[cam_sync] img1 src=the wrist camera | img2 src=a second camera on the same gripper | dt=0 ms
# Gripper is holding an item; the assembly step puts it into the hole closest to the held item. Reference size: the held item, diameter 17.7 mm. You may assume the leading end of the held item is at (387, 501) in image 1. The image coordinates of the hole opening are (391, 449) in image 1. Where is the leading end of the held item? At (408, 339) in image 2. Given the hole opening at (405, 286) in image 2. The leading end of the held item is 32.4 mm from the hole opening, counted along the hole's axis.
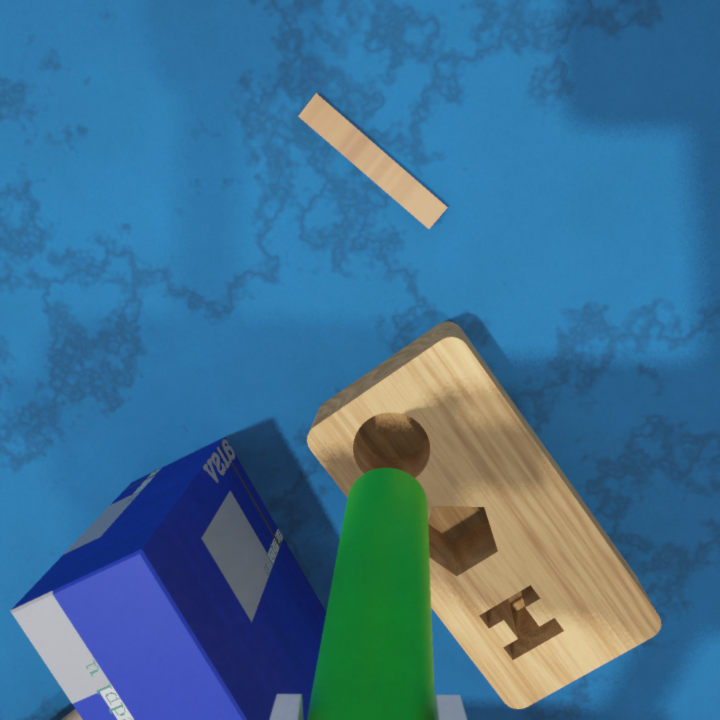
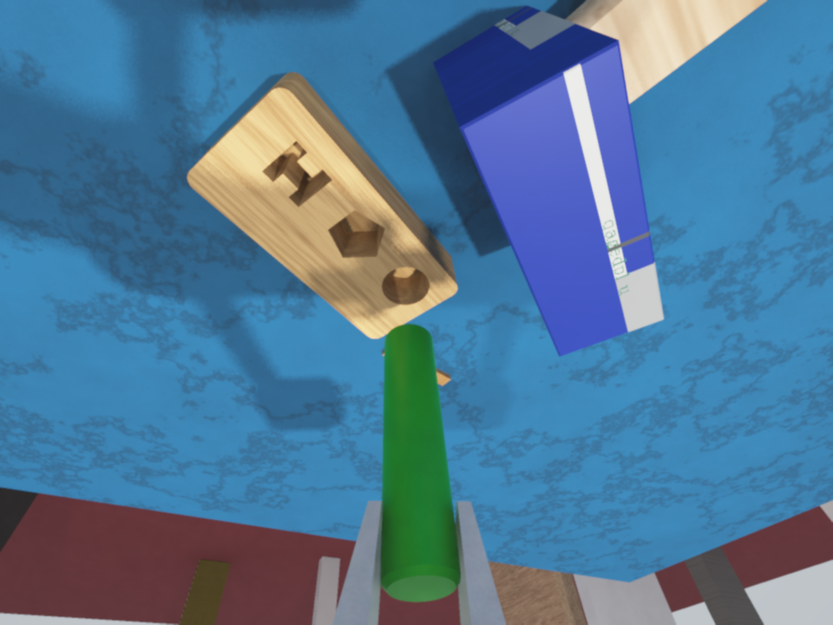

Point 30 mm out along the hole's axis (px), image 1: (387, 495)
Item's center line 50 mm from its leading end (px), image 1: (376, 652)
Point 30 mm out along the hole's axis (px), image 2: (408, 335)
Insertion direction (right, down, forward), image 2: [-0.05, -0.65, 0.75]
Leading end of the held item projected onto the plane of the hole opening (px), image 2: (405, 286)
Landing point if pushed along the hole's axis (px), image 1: (391, 450)
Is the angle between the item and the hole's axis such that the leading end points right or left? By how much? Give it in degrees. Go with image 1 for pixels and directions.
0 degrees
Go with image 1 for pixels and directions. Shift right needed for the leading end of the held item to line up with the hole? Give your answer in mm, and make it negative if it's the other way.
-0.1
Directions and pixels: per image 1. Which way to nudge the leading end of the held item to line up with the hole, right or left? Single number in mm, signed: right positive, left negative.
-0.1
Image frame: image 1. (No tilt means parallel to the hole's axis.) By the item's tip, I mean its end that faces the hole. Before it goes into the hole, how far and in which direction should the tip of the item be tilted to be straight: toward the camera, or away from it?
3° away from the camera
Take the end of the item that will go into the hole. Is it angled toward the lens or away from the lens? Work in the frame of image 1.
Toward the lens
